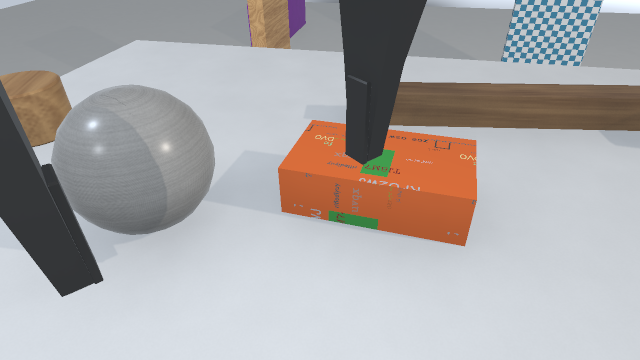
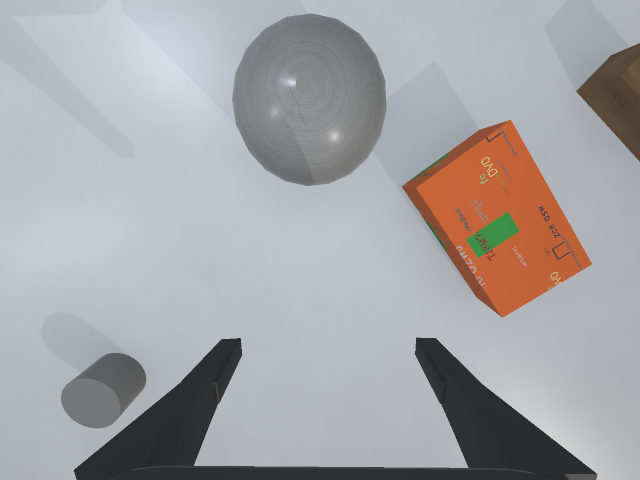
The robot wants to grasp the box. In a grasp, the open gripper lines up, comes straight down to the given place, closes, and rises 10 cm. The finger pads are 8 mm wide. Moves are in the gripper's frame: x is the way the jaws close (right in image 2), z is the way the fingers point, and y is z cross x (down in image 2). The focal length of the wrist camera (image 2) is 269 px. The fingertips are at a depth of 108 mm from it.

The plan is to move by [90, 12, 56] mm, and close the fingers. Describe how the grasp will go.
A finger catches its edge, and pushes it aside.

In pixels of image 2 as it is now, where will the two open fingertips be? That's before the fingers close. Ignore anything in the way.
[417, 307] and [534, 306]

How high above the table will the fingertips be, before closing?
7 mm

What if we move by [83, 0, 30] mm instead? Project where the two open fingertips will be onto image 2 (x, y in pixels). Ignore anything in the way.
[420, 309] and [561, 308]

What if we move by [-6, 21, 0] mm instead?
[231, 390] and [396, 391]

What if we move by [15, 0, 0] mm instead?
[277, 346] and [452, 345]
